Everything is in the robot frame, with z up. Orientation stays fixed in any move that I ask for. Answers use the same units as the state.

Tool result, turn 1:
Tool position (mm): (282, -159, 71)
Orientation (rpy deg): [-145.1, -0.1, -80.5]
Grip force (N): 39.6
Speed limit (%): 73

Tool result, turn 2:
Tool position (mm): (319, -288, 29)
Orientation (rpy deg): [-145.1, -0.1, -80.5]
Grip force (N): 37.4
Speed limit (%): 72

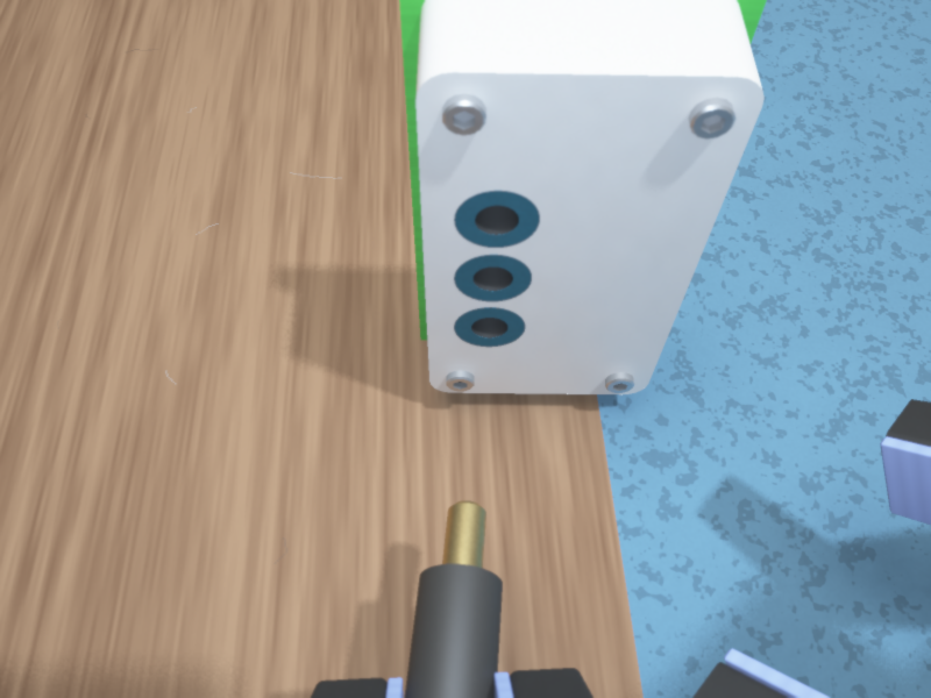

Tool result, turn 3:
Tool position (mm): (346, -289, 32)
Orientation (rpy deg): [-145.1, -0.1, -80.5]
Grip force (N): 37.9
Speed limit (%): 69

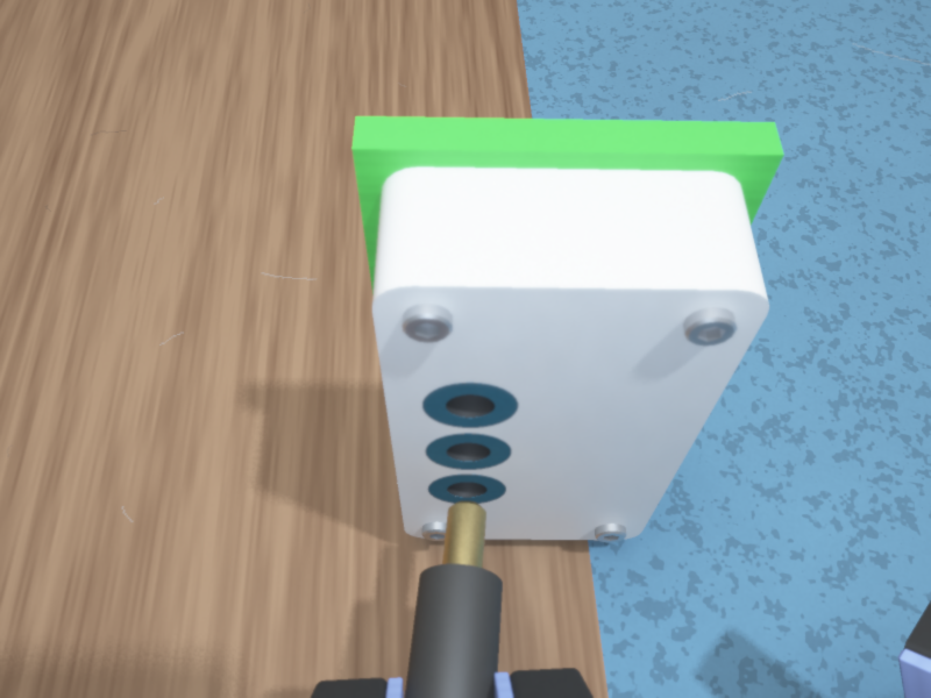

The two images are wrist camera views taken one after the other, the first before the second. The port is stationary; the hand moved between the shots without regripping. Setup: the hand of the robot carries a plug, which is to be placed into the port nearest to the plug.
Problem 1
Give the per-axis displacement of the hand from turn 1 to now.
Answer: (64, -130, -39)
